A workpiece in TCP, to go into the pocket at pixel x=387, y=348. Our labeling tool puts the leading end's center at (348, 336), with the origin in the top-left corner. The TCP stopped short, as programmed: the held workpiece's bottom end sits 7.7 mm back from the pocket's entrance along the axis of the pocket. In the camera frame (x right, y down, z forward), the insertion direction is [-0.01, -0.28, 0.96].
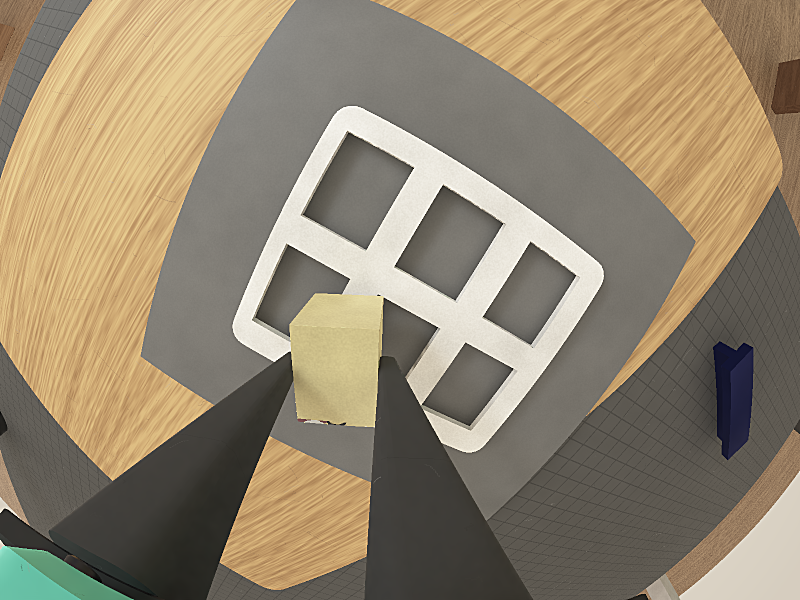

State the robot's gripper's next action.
Turn the workpiece 27.4 degrees clockwise, as seen from its rear end. Shift the workpiece 17.0 mm to the right and 5.6 mm further from the camera. Then slide it straight in.

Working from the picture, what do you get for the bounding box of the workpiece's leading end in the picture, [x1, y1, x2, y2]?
[315, 293, 383, 376]

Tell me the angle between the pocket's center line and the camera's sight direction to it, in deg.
24.3

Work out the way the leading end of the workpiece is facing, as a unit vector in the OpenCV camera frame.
[-0.01, -0.28, 0.96]

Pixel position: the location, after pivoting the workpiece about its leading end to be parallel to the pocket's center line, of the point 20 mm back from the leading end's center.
(342, 357)

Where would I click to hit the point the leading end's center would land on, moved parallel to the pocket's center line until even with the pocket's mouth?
(351, 329)
